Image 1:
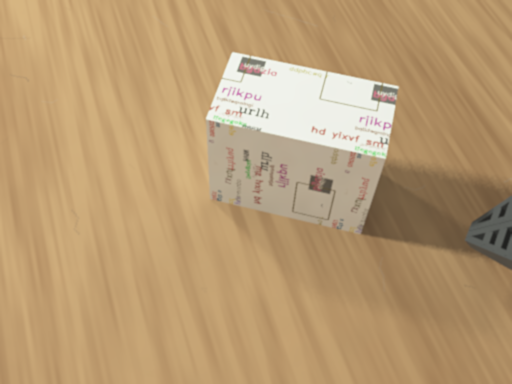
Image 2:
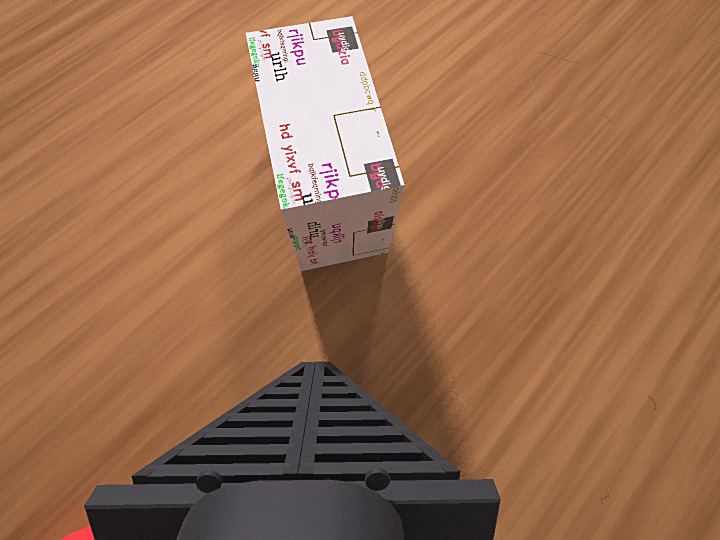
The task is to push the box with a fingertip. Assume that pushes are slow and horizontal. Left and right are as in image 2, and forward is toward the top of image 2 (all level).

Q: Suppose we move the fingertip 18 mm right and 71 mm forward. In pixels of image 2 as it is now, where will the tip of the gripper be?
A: [368, 185]

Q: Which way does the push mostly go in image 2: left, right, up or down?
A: up

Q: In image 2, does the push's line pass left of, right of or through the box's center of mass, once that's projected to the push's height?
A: Right of it

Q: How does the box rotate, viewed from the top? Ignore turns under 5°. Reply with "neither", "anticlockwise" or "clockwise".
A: anticlockwise

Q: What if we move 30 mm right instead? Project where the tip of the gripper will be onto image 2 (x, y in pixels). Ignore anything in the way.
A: [404, 367]

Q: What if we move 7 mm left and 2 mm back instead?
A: [296, 374]

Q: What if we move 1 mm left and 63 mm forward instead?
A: [319, 201]

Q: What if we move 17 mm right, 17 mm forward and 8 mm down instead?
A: [365, 323]

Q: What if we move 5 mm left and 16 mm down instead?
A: [304, 372]
